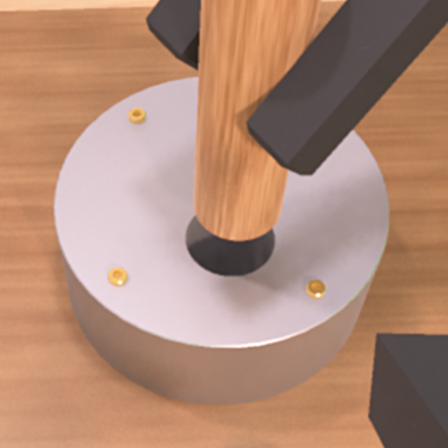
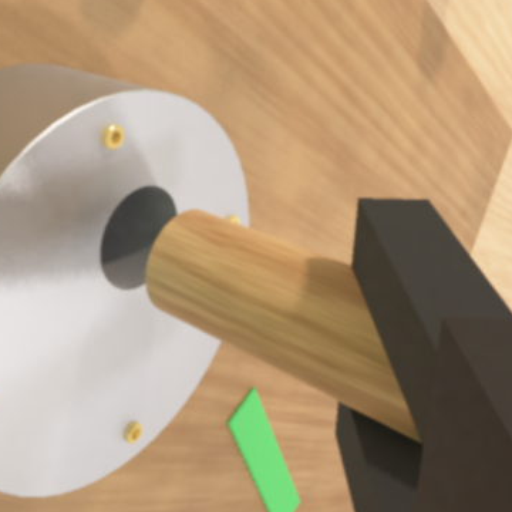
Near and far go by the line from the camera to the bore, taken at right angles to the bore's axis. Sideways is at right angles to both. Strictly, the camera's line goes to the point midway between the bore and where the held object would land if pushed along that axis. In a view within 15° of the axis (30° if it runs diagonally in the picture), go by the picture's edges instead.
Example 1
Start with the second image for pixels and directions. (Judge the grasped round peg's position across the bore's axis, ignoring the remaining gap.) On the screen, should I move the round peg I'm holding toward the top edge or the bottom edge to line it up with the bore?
top

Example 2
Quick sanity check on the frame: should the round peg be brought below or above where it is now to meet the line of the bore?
Above

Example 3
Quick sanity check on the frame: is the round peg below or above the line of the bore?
Below

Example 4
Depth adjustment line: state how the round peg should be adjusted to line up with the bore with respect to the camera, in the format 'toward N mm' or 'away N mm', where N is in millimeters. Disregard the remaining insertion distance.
away 1.0 mm

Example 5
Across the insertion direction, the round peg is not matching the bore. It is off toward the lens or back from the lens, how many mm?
Toward the lens, 1.0 mm.

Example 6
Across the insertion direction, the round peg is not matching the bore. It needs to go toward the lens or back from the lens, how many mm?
Back from the lens, 1.0 mm.
